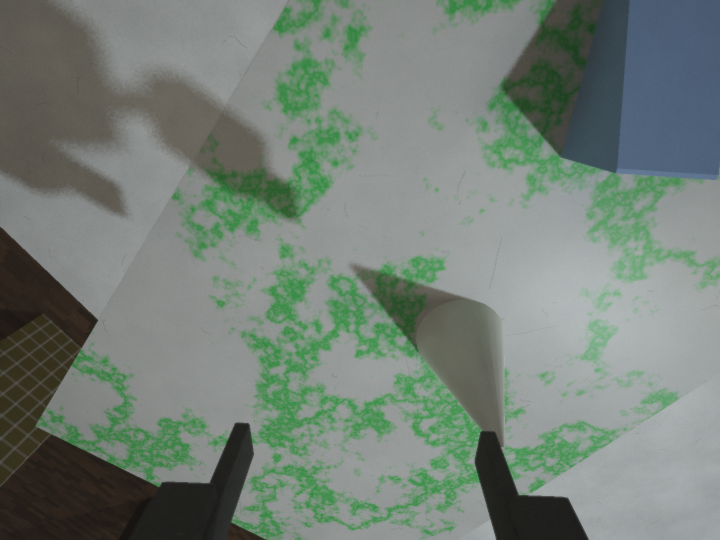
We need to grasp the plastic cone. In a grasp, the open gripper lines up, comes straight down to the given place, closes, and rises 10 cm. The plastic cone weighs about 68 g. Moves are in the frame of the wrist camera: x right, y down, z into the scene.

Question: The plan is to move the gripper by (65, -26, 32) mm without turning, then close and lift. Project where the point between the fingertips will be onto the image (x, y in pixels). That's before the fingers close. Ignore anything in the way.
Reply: (502, 351)

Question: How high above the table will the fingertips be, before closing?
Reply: 61 mm

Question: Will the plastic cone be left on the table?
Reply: Yes.

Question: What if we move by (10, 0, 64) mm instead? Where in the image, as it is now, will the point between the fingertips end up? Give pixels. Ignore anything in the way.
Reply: (381, 387)

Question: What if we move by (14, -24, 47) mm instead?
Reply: (390, 350)

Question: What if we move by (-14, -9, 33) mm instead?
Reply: (332, 388)
